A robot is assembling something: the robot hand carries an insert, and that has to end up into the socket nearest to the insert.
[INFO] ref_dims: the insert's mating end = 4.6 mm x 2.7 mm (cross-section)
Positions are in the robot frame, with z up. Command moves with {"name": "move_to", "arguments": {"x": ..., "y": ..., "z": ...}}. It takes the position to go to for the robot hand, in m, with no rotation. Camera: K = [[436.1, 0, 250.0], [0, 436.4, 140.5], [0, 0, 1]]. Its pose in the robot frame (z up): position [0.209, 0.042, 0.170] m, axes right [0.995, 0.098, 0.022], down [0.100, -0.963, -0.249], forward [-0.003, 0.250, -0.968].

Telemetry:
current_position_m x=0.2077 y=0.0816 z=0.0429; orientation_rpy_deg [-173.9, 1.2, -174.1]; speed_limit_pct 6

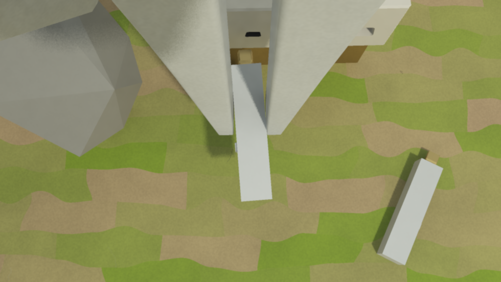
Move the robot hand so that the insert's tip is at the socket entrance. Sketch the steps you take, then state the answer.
Now at x=0.2077 y=0.0816 z=0.0429
Move by x=0.0020 y=0.0054 z=0.0007
x: 0.2077 + 0.0020 = 0.2097
y: 0.0816 + 0.0054 = 0.0870
z: 0.0429 + 0.0007 = 0.0436
=> {"name": "move_to", "arguments": {"x": 0.2097, "y": 0.0870, "z": 0.0436}}
